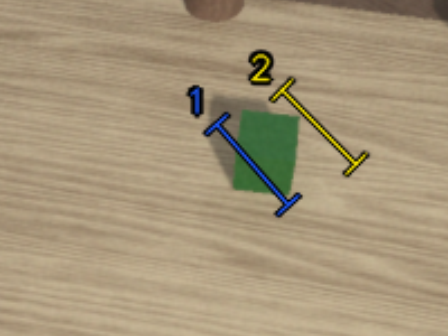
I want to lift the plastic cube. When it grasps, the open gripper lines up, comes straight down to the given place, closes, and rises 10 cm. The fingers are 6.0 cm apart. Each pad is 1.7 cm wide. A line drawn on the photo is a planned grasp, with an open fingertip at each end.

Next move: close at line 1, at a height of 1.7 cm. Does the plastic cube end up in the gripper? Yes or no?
No
